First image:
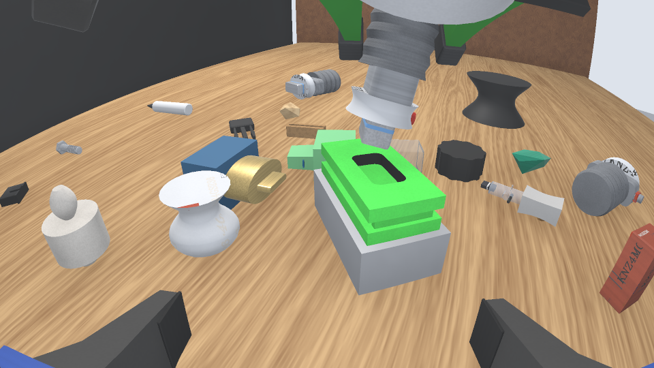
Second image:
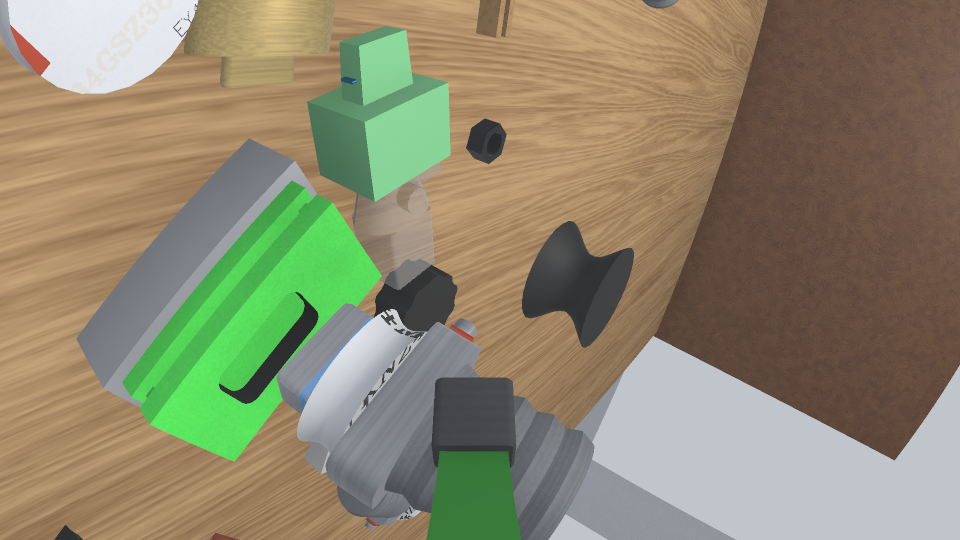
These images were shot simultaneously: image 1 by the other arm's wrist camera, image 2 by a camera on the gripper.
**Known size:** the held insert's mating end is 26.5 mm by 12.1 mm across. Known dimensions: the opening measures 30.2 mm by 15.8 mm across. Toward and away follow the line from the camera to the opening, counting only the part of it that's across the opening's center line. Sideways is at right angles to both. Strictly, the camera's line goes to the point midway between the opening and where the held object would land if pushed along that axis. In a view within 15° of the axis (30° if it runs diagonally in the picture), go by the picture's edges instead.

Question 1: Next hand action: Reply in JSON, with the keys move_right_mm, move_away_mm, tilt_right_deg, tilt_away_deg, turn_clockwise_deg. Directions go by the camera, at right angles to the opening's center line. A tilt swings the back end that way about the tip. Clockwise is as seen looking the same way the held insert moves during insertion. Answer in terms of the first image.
{"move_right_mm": 3.0, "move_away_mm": -6.2, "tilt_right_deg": -13, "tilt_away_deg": -10, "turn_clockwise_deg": -19}
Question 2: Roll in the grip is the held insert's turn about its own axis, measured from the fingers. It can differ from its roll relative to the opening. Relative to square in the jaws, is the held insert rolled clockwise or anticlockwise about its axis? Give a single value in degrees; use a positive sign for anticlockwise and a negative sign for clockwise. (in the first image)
2.0
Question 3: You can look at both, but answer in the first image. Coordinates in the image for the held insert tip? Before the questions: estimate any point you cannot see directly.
(372, 139)
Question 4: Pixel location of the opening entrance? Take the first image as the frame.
(377, 167)
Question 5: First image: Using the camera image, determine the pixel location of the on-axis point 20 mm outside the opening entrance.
(380, 124)
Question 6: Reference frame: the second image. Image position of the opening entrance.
(270, 349)
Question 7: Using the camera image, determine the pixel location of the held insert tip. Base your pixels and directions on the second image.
(314, 349)
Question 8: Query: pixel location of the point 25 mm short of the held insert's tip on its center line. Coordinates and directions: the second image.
(402, 409)
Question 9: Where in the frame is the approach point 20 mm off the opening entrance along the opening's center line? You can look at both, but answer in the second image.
(322, 394)
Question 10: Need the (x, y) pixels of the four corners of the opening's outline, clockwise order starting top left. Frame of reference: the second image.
(293, 286), (322, 317), (250, 407), (213, 385)
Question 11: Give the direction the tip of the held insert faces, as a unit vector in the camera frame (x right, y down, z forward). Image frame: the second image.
[-0.85, -0.49, 0.19]
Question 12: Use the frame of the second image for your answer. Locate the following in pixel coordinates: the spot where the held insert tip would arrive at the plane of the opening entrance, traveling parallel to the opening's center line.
(287, 327)
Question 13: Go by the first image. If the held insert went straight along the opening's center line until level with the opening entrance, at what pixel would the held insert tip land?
(371, 161)
